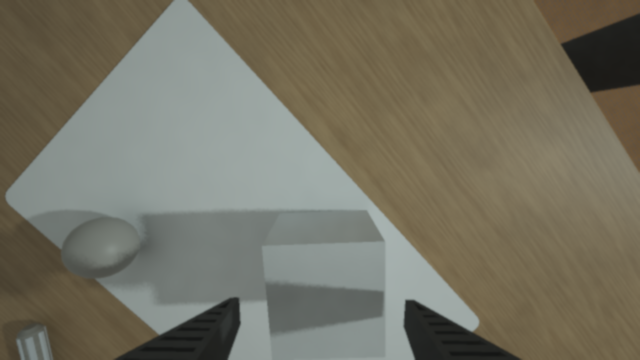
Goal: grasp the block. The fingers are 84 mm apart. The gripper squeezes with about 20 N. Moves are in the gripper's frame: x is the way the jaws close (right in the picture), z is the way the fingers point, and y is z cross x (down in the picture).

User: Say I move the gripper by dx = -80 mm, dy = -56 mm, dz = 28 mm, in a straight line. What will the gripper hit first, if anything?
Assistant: The block
